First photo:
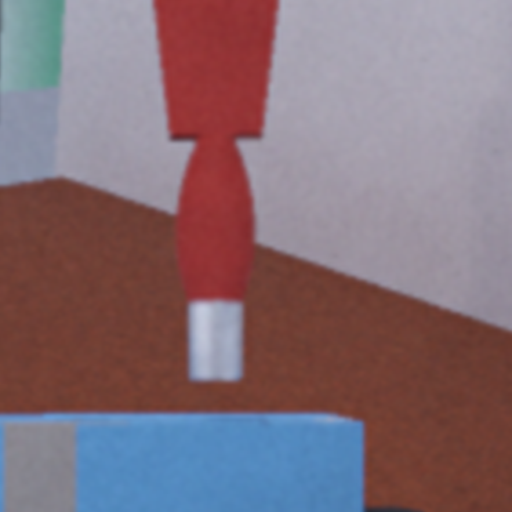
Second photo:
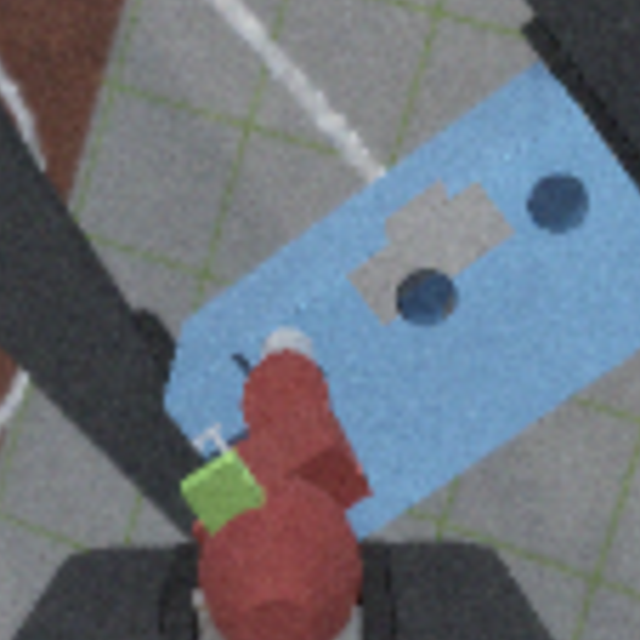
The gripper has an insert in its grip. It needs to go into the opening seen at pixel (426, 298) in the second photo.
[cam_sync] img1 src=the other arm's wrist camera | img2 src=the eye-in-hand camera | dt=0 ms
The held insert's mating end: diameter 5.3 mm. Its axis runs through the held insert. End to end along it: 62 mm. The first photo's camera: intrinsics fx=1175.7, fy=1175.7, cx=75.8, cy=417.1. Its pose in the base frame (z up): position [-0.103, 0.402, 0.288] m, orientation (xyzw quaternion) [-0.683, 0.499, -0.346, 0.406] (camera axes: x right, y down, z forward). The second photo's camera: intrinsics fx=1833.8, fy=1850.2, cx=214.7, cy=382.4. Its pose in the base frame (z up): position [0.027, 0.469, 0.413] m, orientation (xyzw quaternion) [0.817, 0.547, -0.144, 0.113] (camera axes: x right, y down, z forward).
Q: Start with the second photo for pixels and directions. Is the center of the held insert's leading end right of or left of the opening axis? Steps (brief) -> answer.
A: Leading end at (287, 353), opening at (426, 298)
Gap along the axis ≈ 4.3 mm
Pushed straight in, it lands at (288, 341)
Its miss has a component of 141.5 px left
Scale that way ≈ 10.02 px/mm
Offset = 141.5 / 10.02 = 14.1 mm
Answer: Left

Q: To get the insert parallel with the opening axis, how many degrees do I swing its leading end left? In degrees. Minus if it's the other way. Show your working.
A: Leading end at (287, 353)
50 mm back along its center line: (280, 557)
If it were straight, that would be at (278, 551)
The difference has a component of 1.1 px right
At about 13.78 px/mm, that's 1.1 / 13.78 = 0.1 mm
Its tail end leans asin(0.1 / 50) = 0° that way
Answer: 0

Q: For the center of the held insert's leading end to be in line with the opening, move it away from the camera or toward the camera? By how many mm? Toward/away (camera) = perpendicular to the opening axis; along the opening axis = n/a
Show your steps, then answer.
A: The second photo: leading end at (287, 353), opening at (426, 298)
The first photo: leading end at (215, 379), opening at (81, 420)
Let g be the gap along the axis, d the offset away from the second photo's camera, and s the offset to the right in the second photo
s ≈ -14.1 mm
In the second photo it looks 2.1 mm out along the axis: 0.26 g + 0.95 d + 0.14 s = 2.1
In the first photo it looks 4.1 mm out along the axis: 1.0 g + 0.03 d + 0.02 s = 4.1
Solving: g = 4.3 mm, d = 3.1 mm
Answer: Toward, 3.1 mm
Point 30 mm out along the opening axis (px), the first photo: (80, 133)
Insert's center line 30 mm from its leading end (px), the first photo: (215, 78)
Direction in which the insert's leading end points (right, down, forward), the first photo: [0.00, 1.00, 0.03]
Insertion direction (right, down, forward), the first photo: [0.01, 1.00, 0.04]
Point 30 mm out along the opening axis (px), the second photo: (447, 390)
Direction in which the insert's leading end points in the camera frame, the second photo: [0.05, -0.31, 0.95]
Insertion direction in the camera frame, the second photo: [0.05, -0.30, 0.95]
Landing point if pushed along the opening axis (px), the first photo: (215, 422)

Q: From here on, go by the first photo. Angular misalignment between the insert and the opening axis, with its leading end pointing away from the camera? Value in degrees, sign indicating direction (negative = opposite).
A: -1

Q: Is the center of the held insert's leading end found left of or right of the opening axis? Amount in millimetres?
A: Right, 13.7 mm

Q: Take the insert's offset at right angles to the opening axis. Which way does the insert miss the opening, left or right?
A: right
